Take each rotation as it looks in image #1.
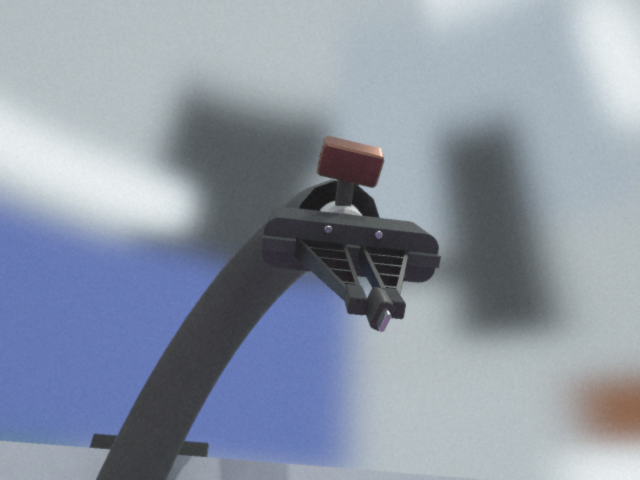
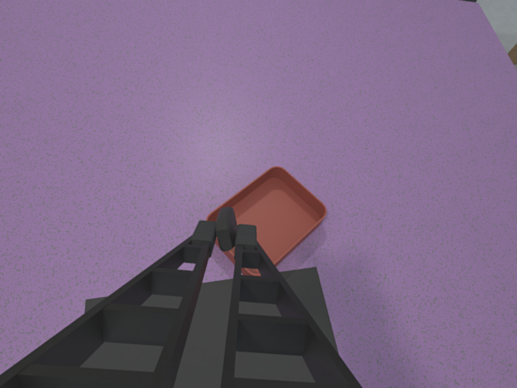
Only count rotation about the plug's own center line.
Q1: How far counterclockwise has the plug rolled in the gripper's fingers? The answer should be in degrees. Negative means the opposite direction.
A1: -17

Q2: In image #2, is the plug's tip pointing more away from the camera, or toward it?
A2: away
